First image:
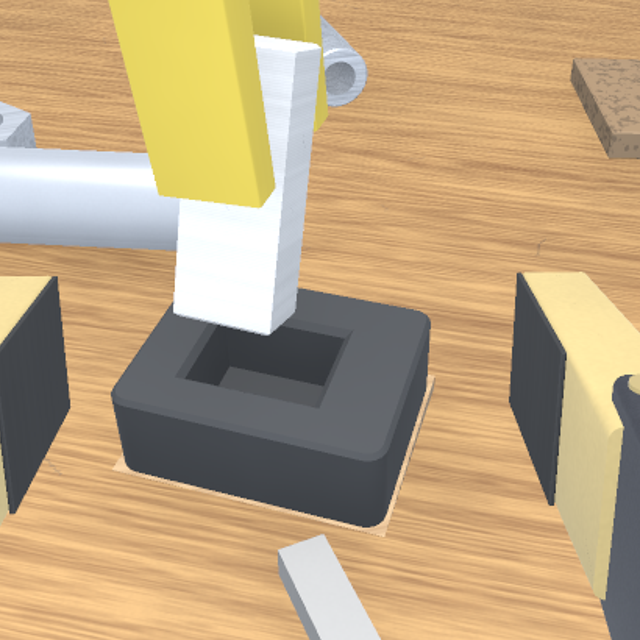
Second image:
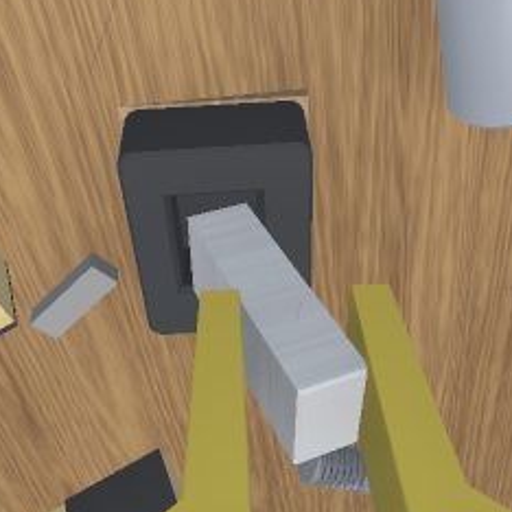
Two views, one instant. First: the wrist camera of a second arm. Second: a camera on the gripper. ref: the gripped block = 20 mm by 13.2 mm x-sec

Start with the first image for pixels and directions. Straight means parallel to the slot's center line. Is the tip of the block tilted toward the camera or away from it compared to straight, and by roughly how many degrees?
Toward the camera, 18.7°
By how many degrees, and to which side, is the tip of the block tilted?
9.0° to the left
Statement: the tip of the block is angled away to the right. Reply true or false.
false
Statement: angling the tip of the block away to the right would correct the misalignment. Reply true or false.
true
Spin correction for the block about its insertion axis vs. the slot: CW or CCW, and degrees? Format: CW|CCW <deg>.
CCW 2.2
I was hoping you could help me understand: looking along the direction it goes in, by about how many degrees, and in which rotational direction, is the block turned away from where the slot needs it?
2.2° clockwise
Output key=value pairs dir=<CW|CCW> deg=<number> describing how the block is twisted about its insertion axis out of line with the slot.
dir=CW deg=2.2
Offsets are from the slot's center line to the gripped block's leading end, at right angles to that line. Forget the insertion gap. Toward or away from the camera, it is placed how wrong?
Too far away from the camera
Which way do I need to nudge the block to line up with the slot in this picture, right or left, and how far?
Right, 6 mm
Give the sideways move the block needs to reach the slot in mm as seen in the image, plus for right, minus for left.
+6 mm
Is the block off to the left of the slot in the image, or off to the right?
It's off to the left.
